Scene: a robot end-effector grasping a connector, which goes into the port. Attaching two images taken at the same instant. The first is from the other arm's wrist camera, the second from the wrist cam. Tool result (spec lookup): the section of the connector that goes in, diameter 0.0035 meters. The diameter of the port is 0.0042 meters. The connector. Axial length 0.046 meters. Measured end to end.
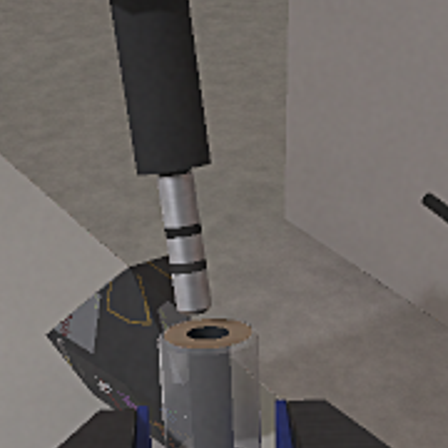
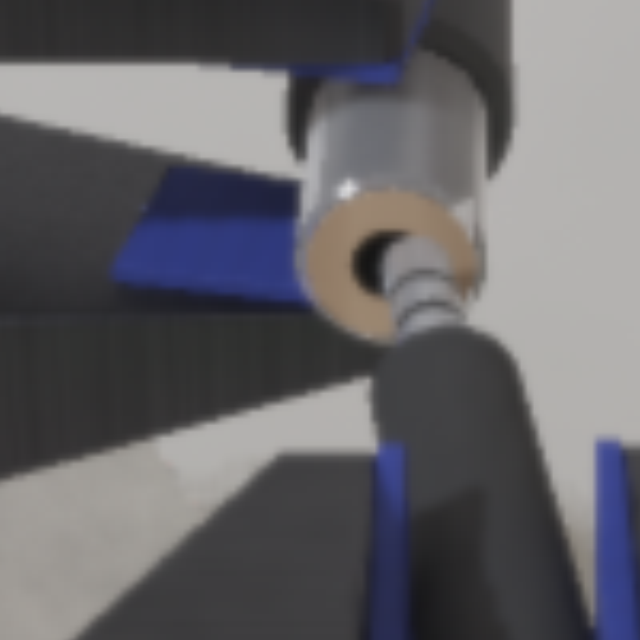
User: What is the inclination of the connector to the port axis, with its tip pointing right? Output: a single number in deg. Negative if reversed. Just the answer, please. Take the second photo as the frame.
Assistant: -7

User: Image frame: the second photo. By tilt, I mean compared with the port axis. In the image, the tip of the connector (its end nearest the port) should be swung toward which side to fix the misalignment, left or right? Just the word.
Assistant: right

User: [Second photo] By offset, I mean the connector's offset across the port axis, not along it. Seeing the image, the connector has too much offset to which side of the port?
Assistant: The right

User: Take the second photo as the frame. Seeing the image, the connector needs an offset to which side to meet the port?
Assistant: The left

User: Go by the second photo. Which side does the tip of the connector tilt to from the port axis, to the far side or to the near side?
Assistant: Far side

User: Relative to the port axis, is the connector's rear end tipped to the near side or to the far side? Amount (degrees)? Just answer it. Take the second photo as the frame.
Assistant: Near side, 6°

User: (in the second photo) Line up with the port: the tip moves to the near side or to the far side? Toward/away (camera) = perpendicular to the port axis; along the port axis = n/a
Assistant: Far side

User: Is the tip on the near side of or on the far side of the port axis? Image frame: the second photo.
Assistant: Near side
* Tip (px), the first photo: [195, 312]
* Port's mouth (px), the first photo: [208, 333]
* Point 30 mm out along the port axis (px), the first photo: [192, 7]
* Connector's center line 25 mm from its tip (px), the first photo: [156, 47]
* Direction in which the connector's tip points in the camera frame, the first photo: [0.15, 0.94, 0.29]
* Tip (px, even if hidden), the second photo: [415, 264]
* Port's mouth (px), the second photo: [391, 264]
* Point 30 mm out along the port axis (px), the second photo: [371, 626]
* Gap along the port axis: 2 mm
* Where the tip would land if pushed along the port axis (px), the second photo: [416, 245]
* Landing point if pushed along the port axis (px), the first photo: [196, 329]

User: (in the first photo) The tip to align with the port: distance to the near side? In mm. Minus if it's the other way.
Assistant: 1

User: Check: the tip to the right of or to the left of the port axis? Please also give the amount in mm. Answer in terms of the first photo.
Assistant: Left, 1 mm

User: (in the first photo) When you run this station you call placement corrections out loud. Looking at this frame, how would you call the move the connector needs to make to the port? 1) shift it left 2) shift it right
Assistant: 2
